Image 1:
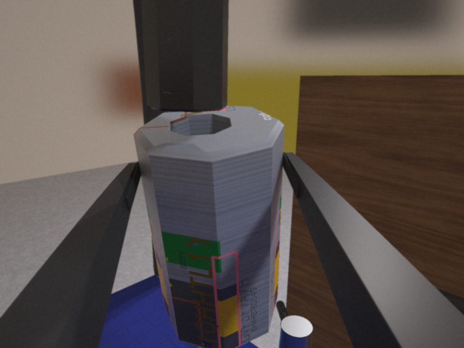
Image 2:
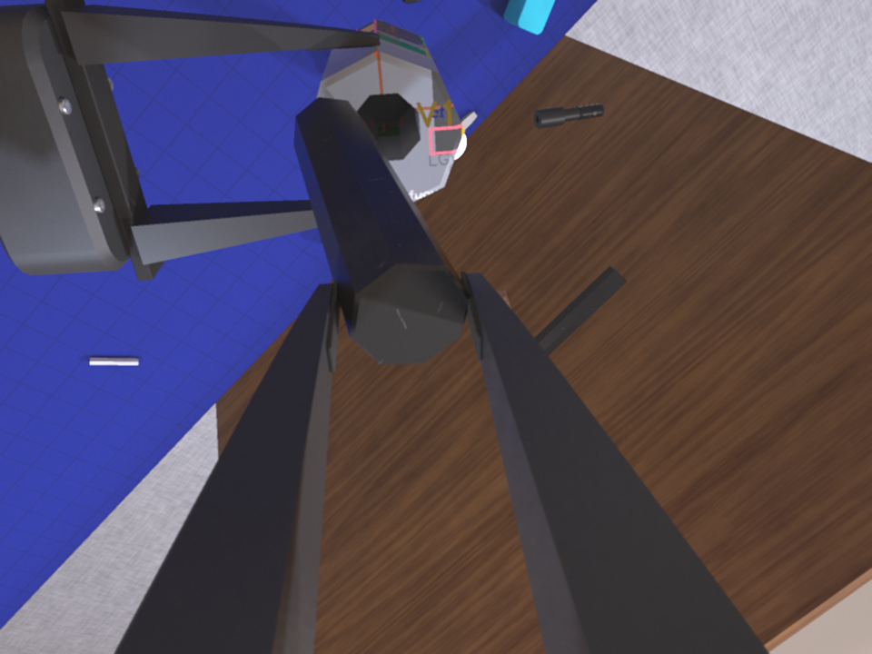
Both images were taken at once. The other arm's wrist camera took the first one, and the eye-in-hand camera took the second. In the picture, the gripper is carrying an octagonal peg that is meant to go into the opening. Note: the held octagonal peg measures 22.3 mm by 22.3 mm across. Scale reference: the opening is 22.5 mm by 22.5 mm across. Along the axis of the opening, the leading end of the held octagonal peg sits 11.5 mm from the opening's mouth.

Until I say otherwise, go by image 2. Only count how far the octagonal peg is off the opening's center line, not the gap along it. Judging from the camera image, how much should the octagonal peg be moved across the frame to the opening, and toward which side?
19 mm toward the right

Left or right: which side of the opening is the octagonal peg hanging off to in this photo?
left

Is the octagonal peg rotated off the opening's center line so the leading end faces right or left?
Left

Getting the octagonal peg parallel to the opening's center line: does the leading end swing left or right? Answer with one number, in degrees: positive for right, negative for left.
11

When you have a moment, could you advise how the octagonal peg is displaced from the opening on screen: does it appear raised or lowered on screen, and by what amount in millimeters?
Raised, 2 mm

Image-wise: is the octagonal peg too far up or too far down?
Too far up

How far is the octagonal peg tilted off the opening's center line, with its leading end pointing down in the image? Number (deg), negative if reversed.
-3

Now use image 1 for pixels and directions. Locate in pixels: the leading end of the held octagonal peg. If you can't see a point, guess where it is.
x=188, y=108

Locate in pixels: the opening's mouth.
x=200, y=123

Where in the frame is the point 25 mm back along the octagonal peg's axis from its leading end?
x=186, y=17

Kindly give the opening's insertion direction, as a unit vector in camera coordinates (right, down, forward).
[0.03, 0.88, 0.46]

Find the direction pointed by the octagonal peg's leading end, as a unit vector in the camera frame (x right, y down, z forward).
[-0.02, 0.96, 0.29]

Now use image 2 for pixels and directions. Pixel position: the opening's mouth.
x=386, y=128

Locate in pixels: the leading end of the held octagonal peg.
x=329, y=133

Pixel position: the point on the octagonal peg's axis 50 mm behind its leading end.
x=356, y=194

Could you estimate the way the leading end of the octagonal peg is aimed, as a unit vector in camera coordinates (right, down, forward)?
[-0.27, -0.56, 0.79]

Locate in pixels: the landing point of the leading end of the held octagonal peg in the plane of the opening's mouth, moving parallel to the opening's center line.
x=331, y=124

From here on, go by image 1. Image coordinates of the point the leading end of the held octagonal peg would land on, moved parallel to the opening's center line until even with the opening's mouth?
x=191, y=143
